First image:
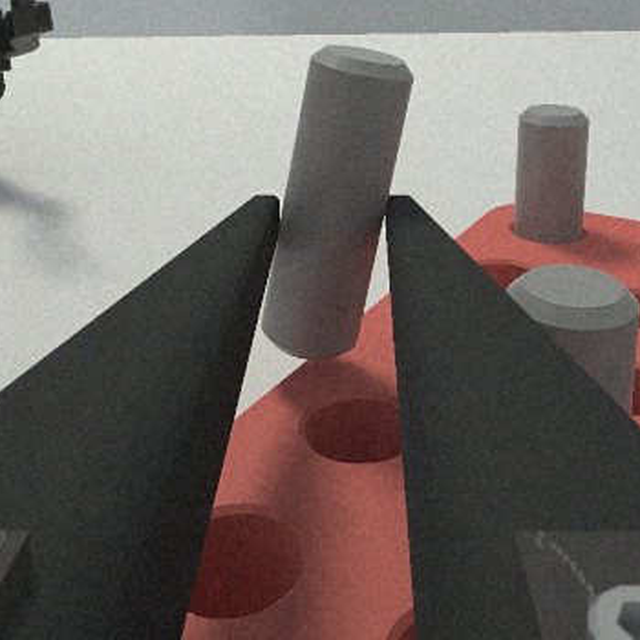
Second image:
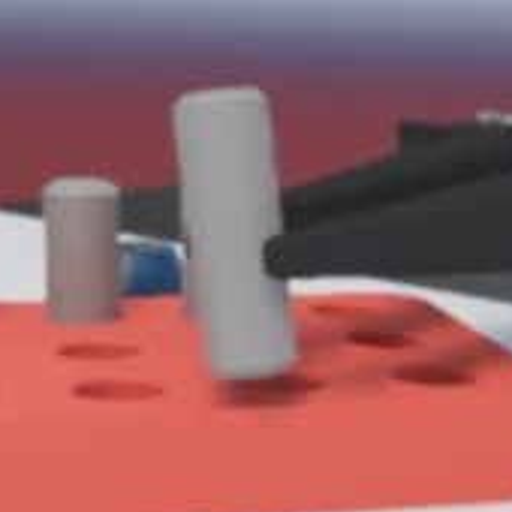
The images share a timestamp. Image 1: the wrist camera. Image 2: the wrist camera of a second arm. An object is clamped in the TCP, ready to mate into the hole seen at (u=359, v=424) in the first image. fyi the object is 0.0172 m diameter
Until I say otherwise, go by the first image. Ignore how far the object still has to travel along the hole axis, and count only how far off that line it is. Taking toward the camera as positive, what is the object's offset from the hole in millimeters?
-16.3 mm
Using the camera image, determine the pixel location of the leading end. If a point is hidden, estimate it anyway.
(307, 340)
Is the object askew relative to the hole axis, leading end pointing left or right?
Left
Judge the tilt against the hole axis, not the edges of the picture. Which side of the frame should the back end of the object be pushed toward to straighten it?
Left
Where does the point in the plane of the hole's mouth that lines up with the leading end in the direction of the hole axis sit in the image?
(307, 371)
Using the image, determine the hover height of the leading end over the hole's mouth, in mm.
5.9 mm
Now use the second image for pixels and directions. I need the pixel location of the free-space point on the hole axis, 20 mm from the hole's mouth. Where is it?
(283, 281)
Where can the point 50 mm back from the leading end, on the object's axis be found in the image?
(219, 101)
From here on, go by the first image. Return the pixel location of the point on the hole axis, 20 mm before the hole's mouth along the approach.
(359, 308)
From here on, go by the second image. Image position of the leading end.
(253, 373)
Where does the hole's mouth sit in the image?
(281, 380)
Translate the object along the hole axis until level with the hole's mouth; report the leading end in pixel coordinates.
(252, 404)
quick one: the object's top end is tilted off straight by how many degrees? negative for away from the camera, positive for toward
-8°
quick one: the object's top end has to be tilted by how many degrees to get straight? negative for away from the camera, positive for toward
+8°
